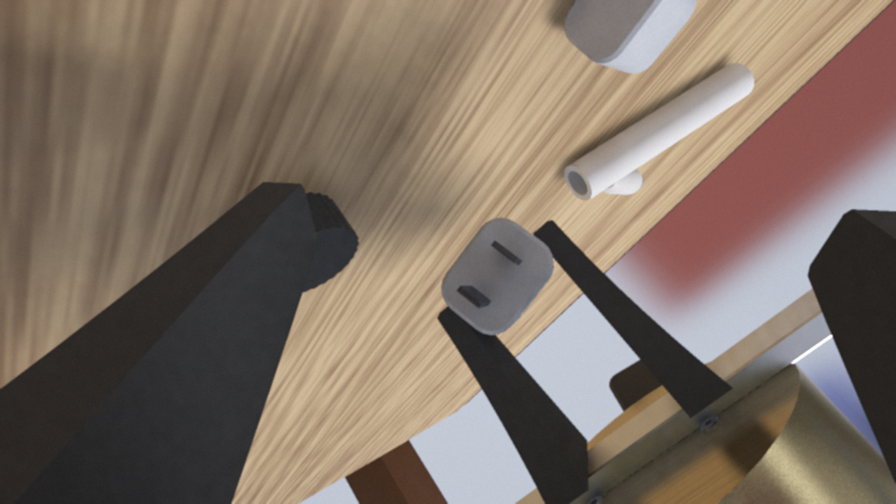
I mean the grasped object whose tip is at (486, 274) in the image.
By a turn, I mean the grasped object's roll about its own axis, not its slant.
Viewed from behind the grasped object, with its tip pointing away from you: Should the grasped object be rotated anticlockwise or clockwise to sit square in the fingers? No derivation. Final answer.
anticlockwise
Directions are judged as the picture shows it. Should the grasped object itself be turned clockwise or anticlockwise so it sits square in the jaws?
clockwise
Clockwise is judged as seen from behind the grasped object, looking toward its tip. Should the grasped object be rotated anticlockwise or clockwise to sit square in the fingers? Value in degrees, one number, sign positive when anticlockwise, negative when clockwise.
+13
